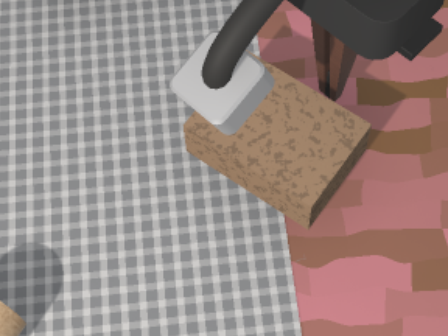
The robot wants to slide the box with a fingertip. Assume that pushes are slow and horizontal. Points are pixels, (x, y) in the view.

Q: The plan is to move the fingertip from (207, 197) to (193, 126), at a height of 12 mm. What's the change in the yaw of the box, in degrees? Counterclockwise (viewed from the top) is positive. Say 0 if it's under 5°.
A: -15
